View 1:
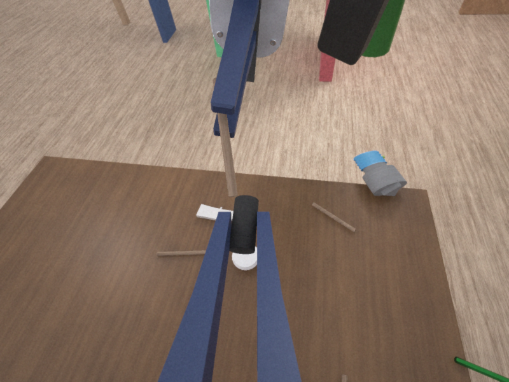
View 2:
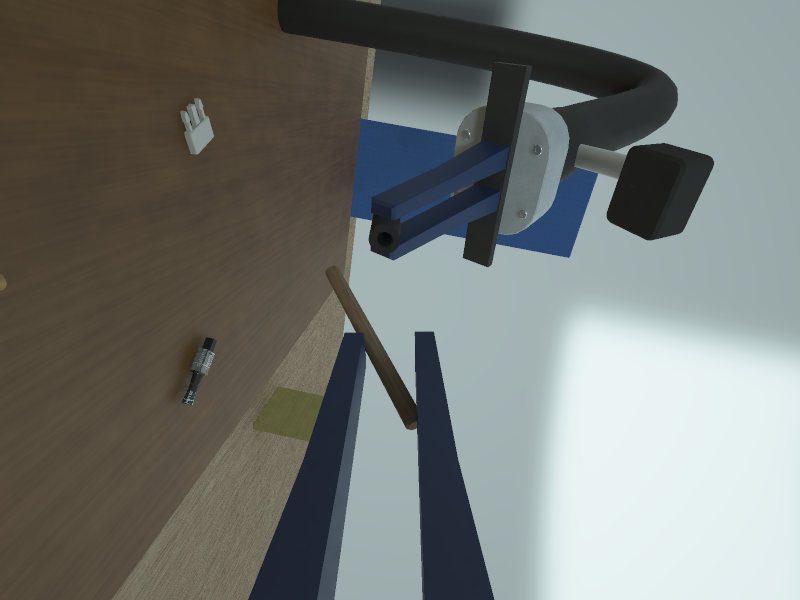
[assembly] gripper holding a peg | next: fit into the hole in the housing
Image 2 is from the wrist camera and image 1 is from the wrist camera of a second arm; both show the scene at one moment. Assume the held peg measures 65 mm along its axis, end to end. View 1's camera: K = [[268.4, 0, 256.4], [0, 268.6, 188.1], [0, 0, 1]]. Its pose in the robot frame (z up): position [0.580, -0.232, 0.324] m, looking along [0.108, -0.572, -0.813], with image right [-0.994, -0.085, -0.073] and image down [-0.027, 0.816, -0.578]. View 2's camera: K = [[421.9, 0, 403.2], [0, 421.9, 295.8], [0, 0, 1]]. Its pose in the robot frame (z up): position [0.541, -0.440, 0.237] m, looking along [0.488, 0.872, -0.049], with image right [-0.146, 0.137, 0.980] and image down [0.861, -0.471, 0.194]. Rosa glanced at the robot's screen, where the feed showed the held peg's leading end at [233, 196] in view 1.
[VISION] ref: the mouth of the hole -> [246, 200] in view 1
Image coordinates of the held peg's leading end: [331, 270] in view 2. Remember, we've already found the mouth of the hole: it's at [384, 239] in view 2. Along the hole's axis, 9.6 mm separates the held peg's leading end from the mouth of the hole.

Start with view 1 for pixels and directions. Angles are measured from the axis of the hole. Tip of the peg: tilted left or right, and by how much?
Right by 14°

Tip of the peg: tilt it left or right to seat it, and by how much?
Left by 14°

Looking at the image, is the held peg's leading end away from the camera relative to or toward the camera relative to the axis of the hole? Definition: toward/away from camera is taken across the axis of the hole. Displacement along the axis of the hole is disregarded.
away

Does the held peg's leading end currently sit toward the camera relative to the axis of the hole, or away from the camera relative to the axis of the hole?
away

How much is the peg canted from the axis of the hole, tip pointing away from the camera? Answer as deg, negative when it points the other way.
+26
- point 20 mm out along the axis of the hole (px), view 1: [250, 164]
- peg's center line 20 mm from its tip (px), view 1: [228, 160]
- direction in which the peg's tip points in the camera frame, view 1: [0.14, 0.99, -0.01]
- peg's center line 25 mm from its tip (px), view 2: [357, 317]
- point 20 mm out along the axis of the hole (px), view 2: [381, 263]
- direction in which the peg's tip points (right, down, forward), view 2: [-0.43, -0.63, 0.65]
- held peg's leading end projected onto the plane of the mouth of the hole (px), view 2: [335, 259]
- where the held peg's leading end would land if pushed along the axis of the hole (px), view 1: [231, 213]
